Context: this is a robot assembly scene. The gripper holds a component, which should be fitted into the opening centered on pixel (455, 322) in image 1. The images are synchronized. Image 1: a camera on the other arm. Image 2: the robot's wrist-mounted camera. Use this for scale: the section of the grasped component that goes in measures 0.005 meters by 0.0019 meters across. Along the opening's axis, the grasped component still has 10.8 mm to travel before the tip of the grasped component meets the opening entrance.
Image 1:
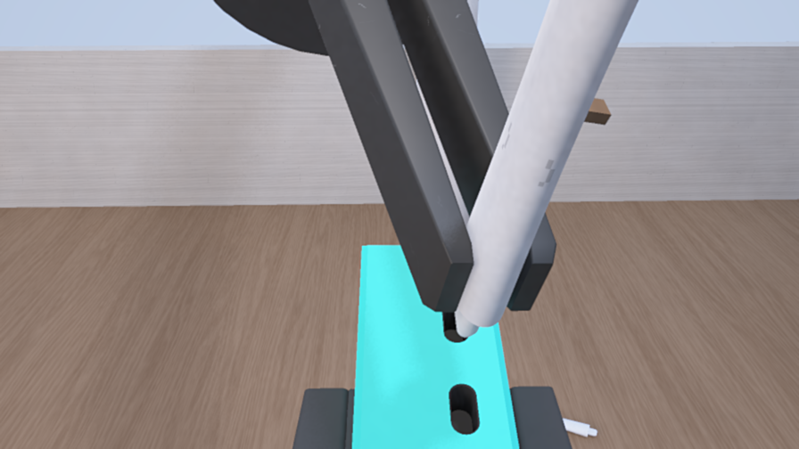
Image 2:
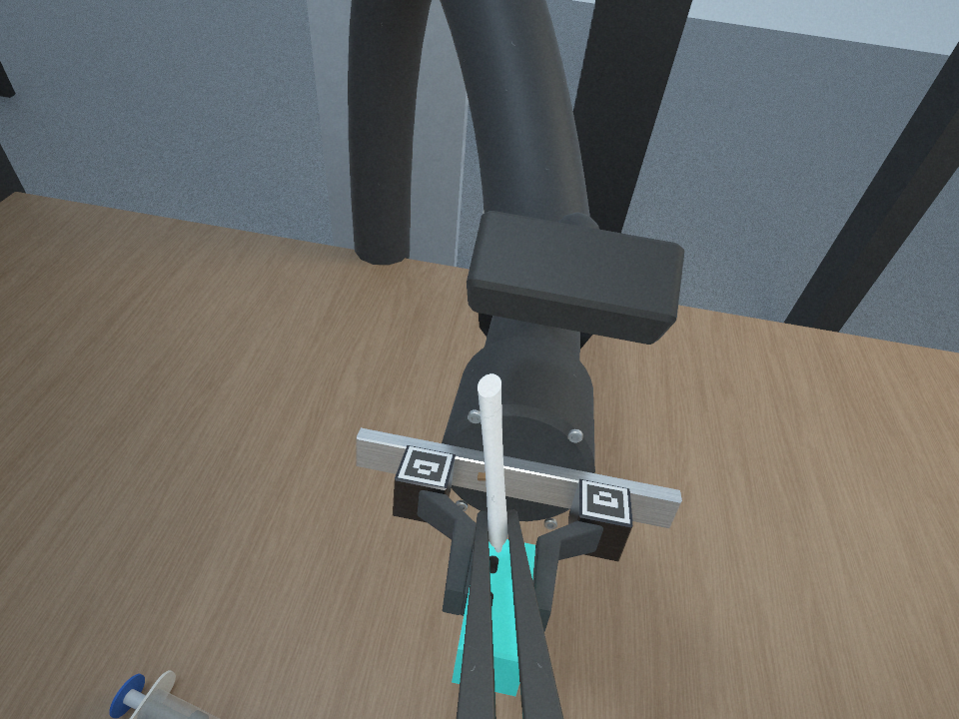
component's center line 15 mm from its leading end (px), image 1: [510, 202]
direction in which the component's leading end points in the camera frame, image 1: [-0.19, 0.73, 0.66]

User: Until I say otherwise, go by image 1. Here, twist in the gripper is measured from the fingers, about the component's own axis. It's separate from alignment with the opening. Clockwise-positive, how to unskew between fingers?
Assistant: -9°

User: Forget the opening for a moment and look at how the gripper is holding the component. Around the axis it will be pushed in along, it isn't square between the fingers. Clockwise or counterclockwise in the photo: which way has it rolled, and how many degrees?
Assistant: clockwise, 9 degrees
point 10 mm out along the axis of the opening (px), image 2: [492, 576]
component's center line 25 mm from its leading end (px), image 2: [494, 474]
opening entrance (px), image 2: [487, 600]
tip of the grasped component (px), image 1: [463, 320]

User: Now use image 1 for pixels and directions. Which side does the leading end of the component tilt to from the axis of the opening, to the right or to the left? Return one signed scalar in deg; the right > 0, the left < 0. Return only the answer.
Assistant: -11
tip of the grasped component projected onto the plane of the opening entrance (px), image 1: [456, 386]
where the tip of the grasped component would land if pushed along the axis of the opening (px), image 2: [493, 572]
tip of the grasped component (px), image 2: [499, 546]
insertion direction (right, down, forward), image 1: [0.00, 0.75, 0.66]

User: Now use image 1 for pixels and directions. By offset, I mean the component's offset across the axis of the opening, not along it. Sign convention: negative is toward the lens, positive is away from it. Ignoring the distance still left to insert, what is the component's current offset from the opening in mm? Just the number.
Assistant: -9

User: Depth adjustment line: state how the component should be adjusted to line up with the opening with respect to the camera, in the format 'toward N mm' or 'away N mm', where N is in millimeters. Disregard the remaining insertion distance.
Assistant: away 9 mm

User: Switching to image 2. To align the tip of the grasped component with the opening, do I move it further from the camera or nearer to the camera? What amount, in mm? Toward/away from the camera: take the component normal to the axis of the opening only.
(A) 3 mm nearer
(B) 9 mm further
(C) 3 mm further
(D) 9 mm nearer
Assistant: D

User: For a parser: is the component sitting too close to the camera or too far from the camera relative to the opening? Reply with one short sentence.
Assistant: It is too far from the camera.
